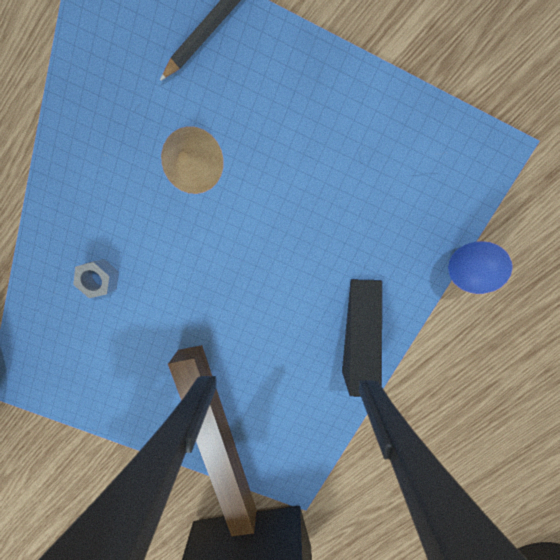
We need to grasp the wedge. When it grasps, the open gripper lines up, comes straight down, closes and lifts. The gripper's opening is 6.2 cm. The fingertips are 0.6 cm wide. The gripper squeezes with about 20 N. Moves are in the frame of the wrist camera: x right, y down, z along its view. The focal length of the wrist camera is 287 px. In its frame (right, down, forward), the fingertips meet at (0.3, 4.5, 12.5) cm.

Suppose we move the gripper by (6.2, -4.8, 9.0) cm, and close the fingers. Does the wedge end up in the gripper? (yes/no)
no

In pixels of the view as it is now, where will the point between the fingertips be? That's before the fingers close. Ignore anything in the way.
(367, 275)

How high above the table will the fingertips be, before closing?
0.9 cm

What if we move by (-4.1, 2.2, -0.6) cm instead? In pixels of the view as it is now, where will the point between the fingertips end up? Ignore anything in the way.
(188, 441)

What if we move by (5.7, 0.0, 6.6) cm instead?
(370, 347)
